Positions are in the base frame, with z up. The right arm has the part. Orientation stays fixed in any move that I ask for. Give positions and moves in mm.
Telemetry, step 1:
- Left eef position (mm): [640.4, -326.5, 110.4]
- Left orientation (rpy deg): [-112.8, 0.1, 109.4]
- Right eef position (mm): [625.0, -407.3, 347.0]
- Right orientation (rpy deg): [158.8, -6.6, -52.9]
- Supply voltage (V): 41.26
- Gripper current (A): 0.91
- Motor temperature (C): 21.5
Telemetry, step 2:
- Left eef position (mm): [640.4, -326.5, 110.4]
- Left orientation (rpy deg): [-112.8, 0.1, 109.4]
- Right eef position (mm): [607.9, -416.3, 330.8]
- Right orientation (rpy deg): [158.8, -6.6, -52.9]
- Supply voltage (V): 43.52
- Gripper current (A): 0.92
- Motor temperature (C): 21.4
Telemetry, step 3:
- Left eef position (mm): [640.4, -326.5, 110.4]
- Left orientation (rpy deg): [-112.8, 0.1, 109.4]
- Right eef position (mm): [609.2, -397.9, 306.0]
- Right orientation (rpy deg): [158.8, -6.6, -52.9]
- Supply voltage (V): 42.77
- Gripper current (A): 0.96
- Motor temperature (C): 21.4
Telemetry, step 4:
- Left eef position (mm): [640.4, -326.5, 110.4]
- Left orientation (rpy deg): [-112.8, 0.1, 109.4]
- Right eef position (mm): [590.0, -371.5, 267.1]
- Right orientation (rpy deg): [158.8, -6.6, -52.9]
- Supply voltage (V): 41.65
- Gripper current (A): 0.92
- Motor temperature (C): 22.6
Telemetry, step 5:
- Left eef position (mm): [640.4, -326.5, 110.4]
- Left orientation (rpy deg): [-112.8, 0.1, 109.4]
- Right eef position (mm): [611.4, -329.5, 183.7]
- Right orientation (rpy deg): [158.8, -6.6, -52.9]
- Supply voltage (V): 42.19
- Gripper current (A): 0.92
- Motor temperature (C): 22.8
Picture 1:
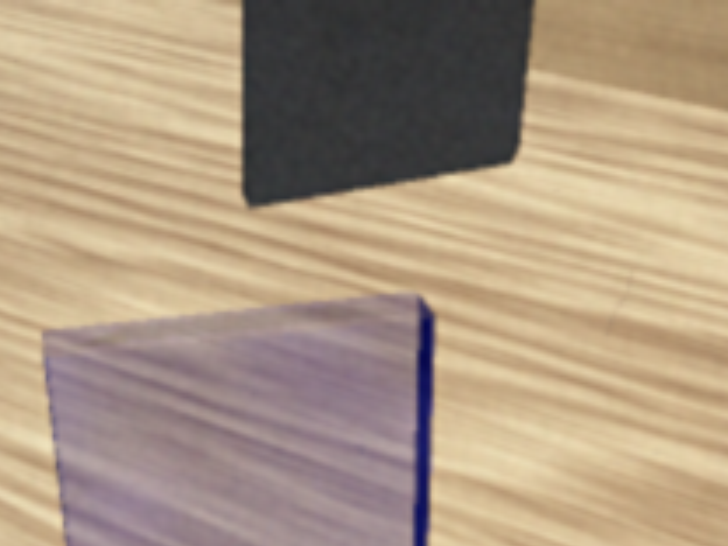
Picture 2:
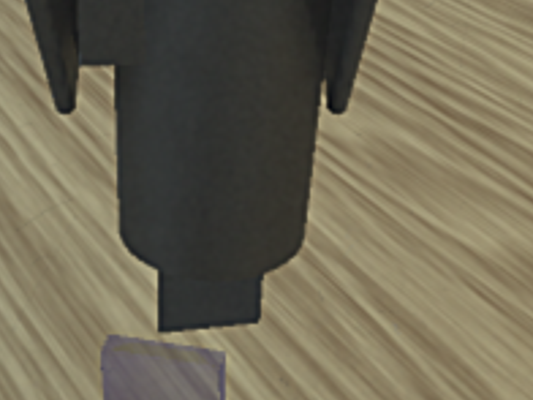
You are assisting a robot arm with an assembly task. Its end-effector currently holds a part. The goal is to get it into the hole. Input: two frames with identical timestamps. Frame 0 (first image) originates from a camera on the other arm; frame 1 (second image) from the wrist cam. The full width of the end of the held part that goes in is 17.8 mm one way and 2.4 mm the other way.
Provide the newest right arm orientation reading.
[158.8, -6.6, -52.9]

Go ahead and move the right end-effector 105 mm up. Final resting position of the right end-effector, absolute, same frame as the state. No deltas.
[611.4, -329.5, 288.7]

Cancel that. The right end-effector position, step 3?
[609.2, -397.9, 306.0]
